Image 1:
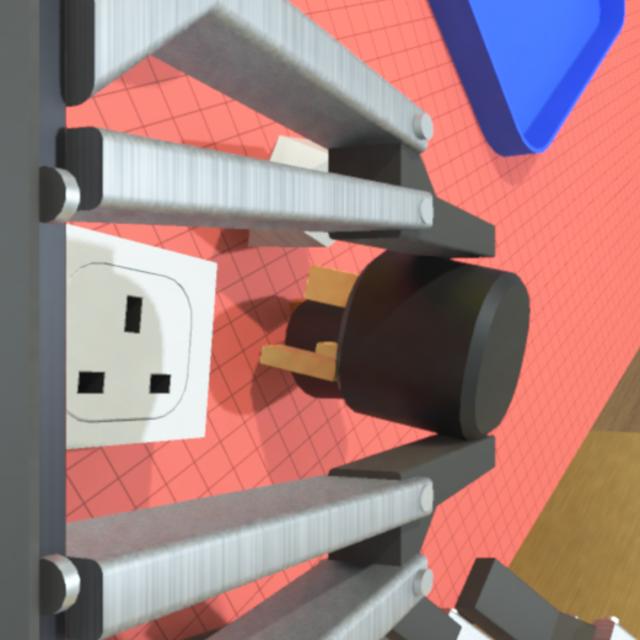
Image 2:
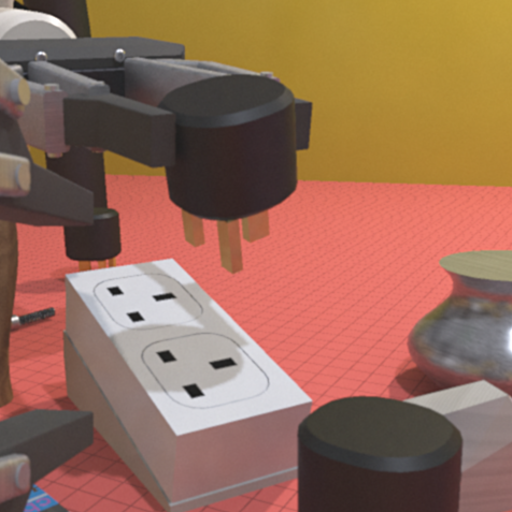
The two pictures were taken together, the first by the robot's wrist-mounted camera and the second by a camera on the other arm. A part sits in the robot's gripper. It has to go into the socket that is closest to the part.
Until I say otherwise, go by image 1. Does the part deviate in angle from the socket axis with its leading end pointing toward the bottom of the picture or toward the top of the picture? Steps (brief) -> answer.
Leading end at (304, 312)
50 mm back along its center line: (501, 357)
If it were straight, that would be at (507, 314)
The difference has a component of 43.6 px toward the bottom of the picture
At about 4.41 px/mm, that's 43.6 / 4.41 = 9.9 mm
Its rear end leans asin(9.9 / 50) = 11° that way, so its leading end points toward the top of the picture
Answer: Up
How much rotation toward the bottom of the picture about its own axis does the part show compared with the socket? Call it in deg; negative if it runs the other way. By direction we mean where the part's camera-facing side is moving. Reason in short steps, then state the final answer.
Across its leading end, its midline runs from (295, 359) to (313, 265)
Matched to the socket, that would run from (292, 359) to (316, 265)
So it's rolled about 5° toward the bottom of the picture
Answer: 5
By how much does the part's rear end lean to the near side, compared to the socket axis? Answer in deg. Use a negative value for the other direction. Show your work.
If it were straight, the part would be seen about 60° from end-on
It's seen about 59° from end-on
Its rear end leans 60 - 59 = 1° to the near side, so its leading end points to the far side
Answer: 1
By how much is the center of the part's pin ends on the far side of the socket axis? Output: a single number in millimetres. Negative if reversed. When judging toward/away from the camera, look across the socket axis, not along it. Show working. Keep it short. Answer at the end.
Image 1: leading end at (304, 312), socket at (131, 344)
Image 2: leading end at (237, 245), socket at (204, 367)
Let g be the gap along the axis, d the offset away from image 1's camera, and s the offset downward in image 1
s ≈ -8.4 mm
In image 1 it looks 34.9 mm out along the axis: 0.76 g + 0.65 d + 0.02 s = 34.9
In image 2 it looks 40.5 mm out along the axis: 0.83 g - 0.47 d - 0.31 s = 40.5
Solving: g = 45.9 mm, d = 0.3 mm
Answer: 0.3
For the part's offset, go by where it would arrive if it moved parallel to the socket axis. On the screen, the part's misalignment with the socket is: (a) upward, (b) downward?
(a) upward
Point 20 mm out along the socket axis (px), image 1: (204, 345)
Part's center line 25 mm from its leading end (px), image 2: (231, 175)
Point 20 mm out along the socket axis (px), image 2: (208, 318)
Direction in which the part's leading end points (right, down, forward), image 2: [0.11, 0.83, 0.54]
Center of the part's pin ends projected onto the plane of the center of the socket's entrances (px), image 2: (224, 362)
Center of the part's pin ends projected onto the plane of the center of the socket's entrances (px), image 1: (133, 310)
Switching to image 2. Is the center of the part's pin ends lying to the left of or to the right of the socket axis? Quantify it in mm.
7.1 mm right
